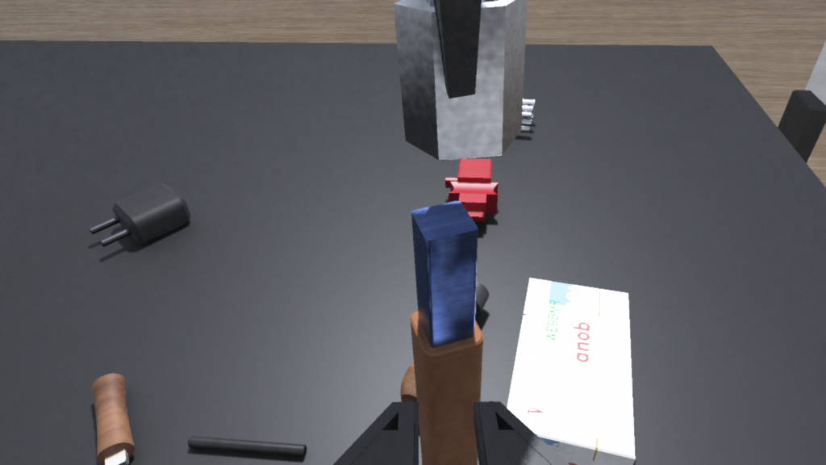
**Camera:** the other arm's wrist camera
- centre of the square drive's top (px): (443, 219)
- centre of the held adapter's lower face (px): (463, 136)
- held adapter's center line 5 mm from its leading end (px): (462, 115)
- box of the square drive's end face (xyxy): [410, 200, 479, 241]
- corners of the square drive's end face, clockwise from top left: (410, 210), (459, 200), (479, 229), (426, 241)
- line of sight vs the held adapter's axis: 66 deg
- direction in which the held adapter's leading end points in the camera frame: [0.07, 0.83, 0.56]
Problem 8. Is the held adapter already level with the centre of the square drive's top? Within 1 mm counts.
no
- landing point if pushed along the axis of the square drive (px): (462, 202)
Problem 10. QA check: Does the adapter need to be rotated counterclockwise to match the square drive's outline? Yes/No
Yes
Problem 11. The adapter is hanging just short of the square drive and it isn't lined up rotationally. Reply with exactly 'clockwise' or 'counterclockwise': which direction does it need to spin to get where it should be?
counterclockwise
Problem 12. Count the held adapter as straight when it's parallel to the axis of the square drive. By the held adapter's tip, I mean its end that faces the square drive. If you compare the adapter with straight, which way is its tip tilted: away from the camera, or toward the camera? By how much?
Toward the camera, 4 degrees
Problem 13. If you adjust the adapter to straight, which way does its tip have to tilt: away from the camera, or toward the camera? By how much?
Away from the camera, 4 degrees
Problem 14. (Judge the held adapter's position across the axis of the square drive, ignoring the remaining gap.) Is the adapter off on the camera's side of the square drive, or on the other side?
the other side
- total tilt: 4 deg
